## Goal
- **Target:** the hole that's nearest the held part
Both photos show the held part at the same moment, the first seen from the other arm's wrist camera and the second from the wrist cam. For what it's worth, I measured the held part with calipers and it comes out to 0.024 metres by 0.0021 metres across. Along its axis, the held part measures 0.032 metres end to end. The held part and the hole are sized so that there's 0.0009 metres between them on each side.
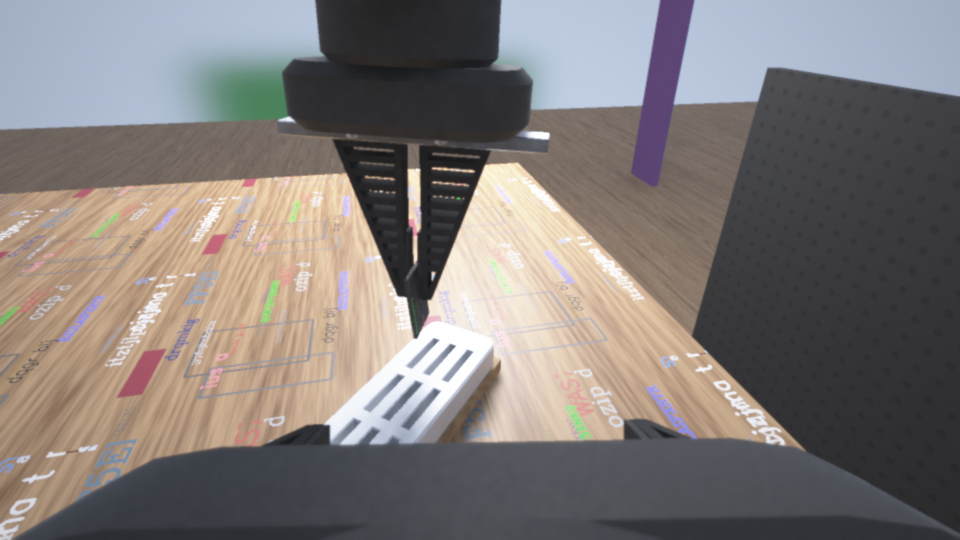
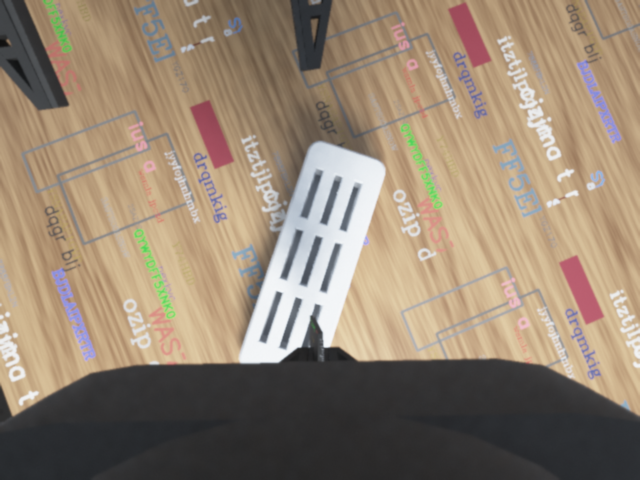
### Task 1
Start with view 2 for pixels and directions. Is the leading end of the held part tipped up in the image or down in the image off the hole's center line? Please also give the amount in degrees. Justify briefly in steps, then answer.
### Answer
Leading end at [311, 341]
20 mm back along its center line: [317, 356]
If it were straight, that would be at [312, 354]
The difference has a component of 1.7 px down in the image
At about 2.61 px/mm, that's 1.7 / 2.61 = 0.7 mm
Its back end leans asin(0.7 / 20) = 2° that way, so its leading end points up in the image
=> 2° up
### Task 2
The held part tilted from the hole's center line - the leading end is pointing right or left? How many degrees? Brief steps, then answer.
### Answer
Leading end at [311, 341]
20 mm back along its center line: [317, 356]
If it were straight, that would be at [312, 354]
The difference has a component of 4.9 px right
At about 2.57 px/mm, that's 4.9 / 2.57 = 1.9 mm
Its back end leans asin(1.9 / 20) = 5° that way, so its leading end points left
=> 5° left
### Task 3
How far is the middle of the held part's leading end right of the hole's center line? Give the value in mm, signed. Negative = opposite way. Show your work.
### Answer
Leading end at [311, 341], hole at [310, 329]
Gap along the axis ≈ 15.1 mm
Pushed straight in, it lands at [311, 334]
Its miss has a component of 1.0 px right
Scale that way ≈ 2.03 px/mm
Offset = 1.0 / 2.03 = 0.5 mm
=> 0.5
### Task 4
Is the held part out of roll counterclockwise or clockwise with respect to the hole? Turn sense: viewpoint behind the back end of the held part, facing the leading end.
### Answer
counterclockwise
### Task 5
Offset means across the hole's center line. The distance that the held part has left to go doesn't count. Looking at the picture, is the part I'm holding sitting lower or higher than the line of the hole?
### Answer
lower
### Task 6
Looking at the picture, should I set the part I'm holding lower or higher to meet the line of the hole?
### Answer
higher
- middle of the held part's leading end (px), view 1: [421, 325]
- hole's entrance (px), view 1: [423, 352]
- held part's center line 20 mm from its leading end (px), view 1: [416, 291]
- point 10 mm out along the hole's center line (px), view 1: [422, 336]
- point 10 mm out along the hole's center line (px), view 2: [310, 333]
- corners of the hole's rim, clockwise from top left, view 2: [315, 303], [322, 305], [306, 355], [298, 353]
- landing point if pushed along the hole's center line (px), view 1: [423, 349]
